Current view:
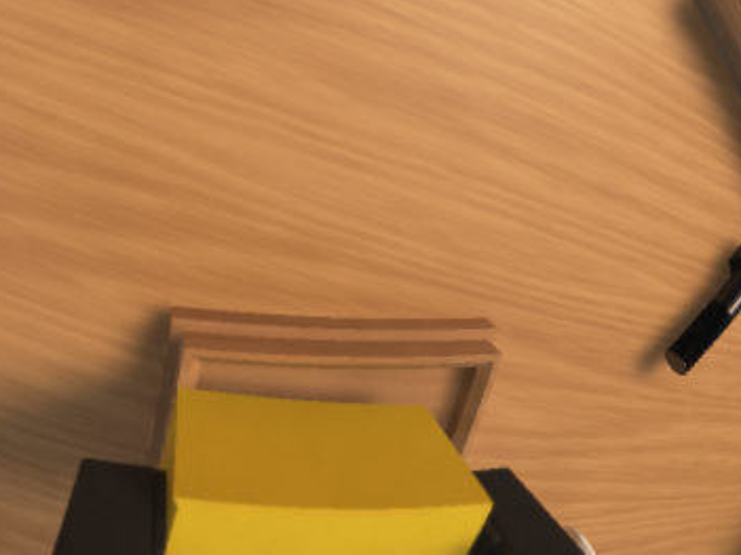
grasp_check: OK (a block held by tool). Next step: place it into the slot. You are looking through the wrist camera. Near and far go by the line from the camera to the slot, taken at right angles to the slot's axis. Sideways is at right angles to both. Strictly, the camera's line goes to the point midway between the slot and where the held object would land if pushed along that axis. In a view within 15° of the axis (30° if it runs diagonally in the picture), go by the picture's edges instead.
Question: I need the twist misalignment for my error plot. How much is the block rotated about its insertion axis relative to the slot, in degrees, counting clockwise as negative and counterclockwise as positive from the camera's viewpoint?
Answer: -2°
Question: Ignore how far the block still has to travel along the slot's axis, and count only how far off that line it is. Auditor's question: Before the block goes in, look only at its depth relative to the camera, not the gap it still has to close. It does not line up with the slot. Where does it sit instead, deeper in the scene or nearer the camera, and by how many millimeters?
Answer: Nearer the camera, 3.5 mm
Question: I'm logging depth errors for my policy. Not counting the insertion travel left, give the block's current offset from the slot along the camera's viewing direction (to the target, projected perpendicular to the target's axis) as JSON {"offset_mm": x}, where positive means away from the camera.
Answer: {"offset_mm": -3.5}
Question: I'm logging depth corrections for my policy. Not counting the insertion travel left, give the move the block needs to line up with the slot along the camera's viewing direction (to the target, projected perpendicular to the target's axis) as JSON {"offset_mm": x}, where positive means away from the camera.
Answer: {"offset_mm": 3.5}
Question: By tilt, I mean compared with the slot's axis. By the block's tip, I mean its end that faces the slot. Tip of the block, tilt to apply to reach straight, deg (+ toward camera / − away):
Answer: 3°
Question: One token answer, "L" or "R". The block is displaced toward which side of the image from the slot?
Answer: L
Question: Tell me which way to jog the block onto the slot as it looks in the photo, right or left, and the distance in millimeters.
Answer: Right, 6.3 millimeters
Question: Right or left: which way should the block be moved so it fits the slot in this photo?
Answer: right
